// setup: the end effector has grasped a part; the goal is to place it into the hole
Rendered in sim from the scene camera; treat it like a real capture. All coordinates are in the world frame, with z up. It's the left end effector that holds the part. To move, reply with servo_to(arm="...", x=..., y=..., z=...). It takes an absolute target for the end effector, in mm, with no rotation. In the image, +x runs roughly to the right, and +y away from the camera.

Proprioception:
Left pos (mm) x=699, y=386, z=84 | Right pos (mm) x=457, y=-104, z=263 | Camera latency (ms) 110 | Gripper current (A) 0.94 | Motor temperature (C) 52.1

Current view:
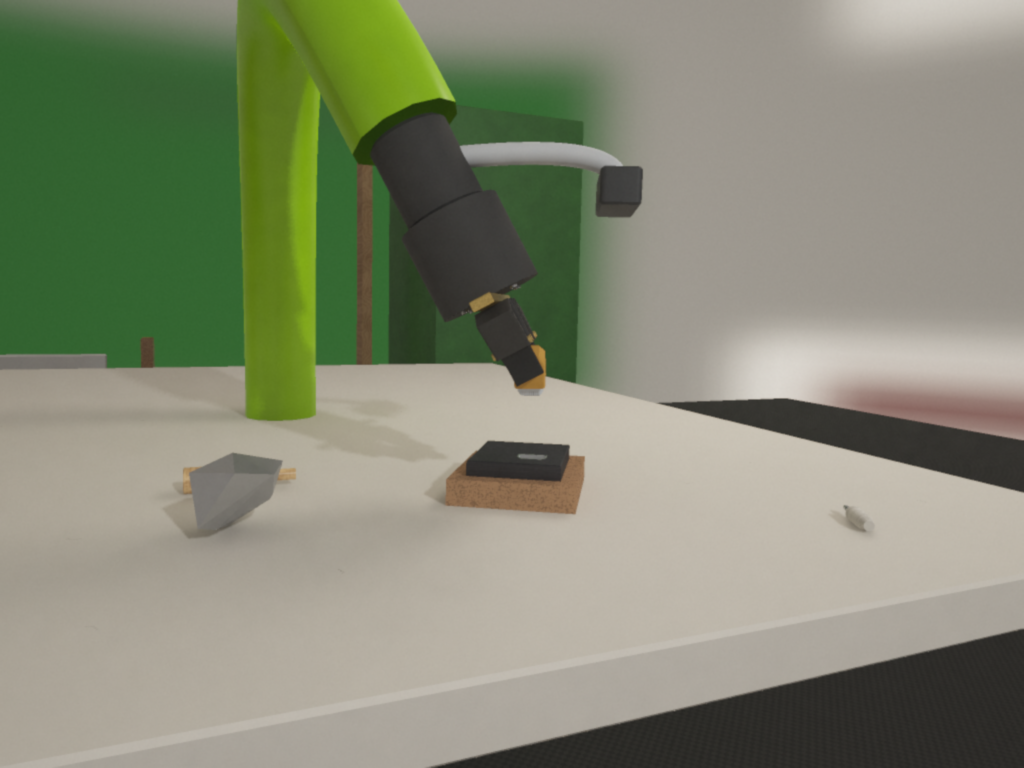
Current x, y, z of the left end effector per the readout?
x=699, y=386, z=84
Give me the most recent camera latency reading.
110 ms
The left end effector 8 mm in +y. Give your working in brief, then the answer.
Now at x=699, y=386, z=84
Move by x=0, y=8, z=0
x: 699 + 0 = 699
y: 386 + 8 = 394
z: 84 + 0 = 84
So: servo_to(arm="left", x=699, y=394, z=84)
